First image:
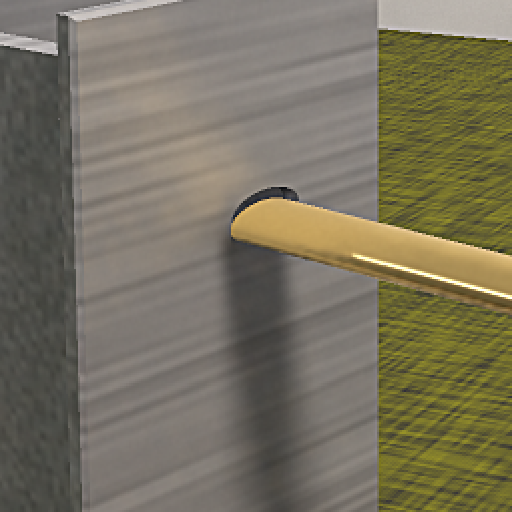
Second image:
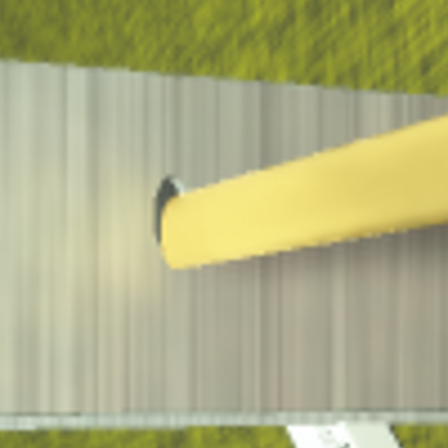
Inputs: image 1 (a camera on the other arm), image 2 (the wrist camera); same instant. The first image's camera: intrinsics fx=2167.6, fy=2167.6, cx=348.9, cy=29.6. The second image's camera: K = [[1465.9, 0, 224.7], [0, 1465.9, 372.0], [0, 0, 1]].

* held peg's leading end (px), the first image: (262, 220)
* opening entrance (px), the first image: (265, 212)
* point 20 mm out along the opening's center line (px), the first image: (479, 261)
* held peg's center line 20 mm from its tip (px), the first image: (478, 276)
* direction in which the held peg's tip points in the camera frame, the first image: [-0.77, -0.14, 0.62]
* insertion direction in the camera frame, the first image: [-0.77, -0.12, 0.62]
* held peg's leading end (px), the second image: (175, 232)
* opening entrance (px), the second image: (171, 216)
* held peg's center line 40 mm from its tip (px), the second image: (379, 184)
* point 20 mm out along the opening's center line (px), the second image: (251, 193)
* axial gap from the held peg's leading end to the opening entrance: 1 mm
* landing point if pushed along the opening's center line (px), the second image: (171, 233)
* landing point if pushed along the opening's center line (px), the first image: (250, 217)
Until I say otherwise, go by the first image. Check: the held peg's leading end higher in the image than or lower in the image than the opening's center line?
lower
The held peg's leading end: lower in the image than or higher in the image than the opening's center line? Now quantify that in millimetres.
lower, 1 mm
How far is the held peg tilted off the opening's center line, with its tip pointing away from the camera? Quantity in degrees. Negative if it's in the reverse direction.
0
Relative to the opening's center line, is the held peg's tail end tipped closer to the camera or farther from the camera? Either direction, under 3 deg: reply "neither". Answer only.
neither
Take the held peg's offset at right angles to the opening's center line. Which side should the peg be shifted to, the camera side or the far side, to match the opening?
The far side, 2 mm.
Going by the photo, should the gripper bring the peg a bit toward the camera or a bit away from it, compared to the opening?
A bit away from the camera, 2 mm.
